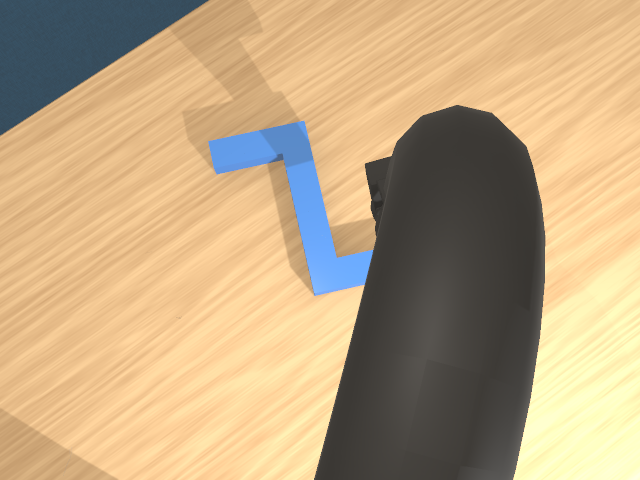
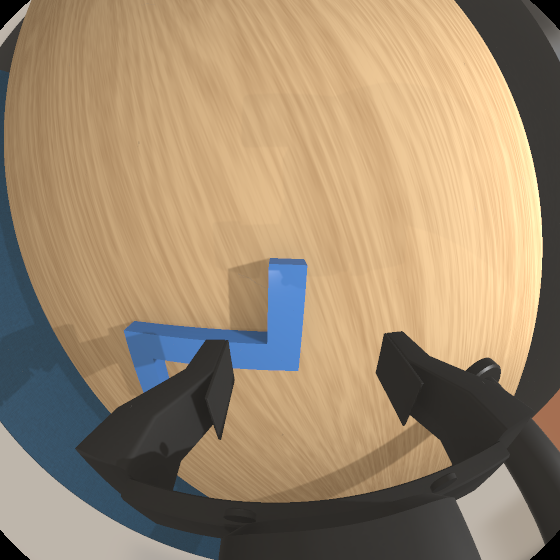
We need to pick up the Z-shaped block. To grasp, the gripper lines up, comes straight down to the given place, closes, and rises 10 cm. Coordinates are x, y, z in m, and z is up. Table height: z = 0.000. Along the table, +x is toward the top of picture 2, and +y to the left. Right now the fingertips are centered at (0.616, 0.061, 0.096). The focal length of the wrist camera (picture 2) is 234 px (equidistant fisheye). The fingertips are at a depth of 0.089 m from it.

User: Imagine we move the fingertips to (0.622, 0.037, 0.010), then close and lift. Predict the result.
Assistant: A finger hits the Z-shaped block on the way in.
